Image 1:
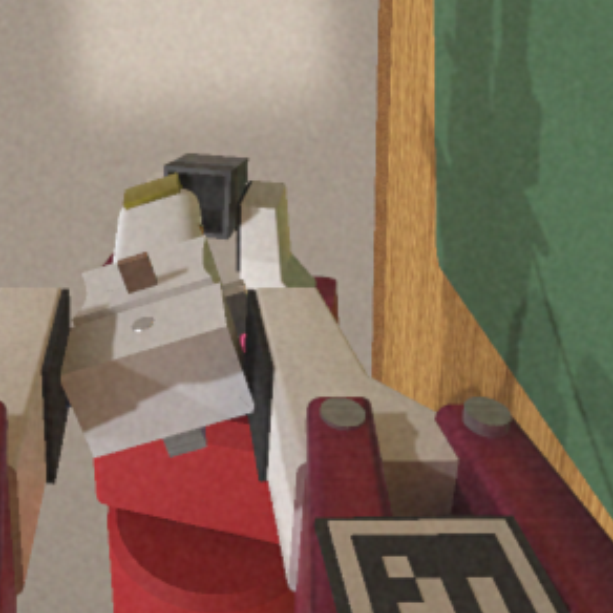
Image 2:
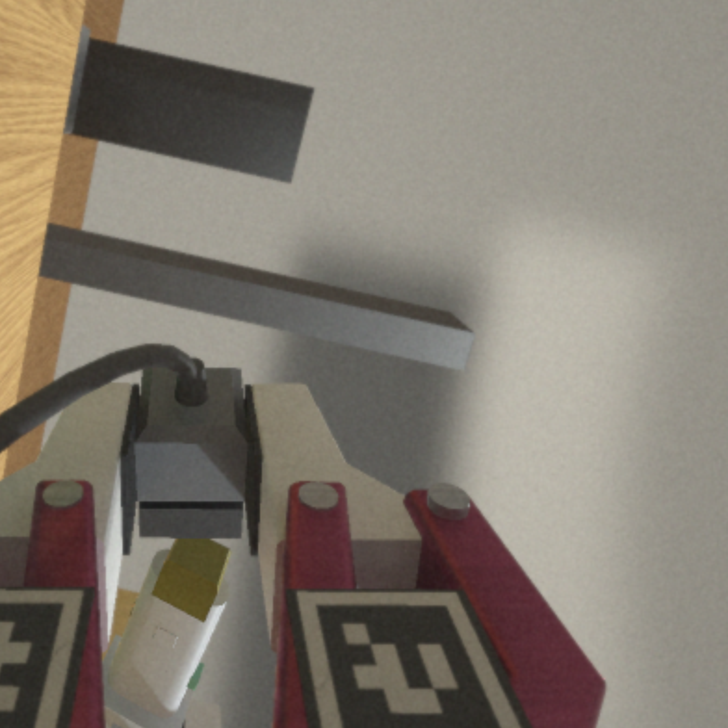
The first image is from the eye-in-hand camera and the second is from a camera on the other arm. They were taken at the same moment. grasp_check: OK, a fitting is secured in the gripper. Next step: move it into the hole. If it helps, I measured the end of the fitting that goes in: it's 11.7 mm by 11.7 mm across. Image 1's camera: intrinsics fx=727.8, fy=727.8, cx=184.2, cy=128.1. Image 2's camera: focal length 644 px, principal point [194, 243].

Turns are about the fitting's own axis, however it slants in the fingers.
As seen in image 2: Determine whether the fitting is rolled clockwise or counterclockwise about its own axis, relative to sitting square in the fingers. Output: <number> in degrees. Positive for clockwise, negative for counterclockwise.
19
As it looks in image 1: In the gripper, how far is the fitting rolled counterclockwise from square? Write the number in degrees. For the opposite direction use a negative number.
19
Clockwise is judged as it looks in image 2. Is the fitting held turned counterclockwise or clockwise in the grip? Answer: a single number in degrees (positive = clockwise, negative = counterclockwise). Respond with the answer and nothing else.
19
